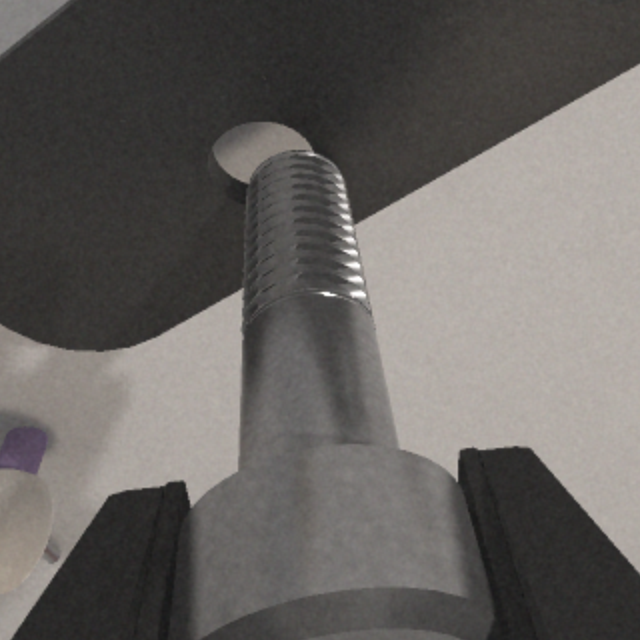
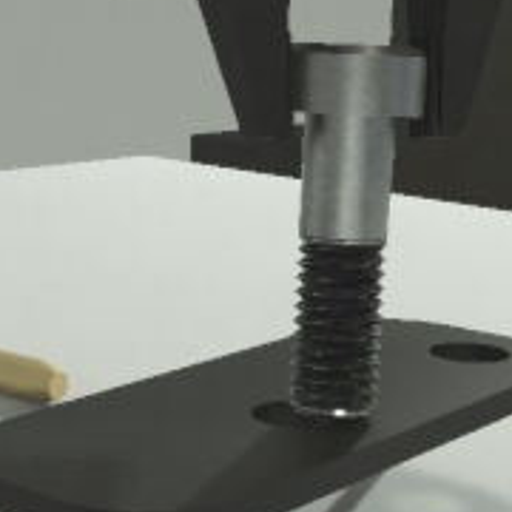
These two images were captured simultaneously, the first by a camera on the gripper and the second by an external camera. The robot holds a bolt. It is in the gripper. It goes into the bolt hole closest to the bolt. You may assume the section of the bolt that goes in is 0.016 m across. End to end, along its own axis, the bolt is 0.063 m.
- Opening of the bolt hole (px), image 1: x=262, y=166
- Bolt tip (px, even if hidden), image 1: x=296, y=189
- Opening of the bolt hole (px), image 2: x=298, y=414
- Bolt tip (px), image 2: x=332, y=408
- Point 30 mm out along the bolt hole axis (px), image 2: x=304, y=249
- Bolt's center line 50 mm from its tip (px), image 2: x=349, y=124
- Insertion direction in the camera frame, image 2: [-0.01, 0.97, 0.25]
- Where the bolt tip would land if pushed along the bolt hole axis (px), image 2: x=331, y=418
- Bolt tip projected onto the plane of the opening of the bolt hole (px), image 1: x=296, y=182

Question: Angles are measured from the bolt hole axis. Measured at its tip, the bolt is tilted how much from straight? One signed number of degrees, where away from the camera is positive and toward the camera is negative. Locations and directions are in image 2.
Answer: -4°

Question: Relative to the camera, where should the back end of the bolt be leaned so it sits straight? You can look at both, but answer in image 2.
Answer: Toward the camera

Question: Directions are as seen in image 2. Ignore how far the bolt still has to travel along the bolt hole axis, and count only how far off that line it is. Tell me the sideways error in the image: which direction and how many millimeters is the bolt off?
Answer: Right, 6.0 mm

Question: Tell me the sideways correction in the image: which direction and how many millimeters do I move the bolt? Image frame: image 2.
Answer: Left, 6.0 mm

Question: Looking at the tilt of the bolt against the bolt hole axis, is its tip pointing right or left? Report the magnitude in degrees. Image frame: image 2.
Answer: Left, 1 degree

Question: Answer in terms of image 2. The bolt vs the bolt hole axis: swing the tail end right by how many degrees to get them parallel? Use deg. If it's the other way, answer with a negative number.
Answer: -1

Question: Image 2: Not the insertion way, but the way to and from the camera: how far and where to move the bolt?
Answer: 1.5 mm farther from the camera
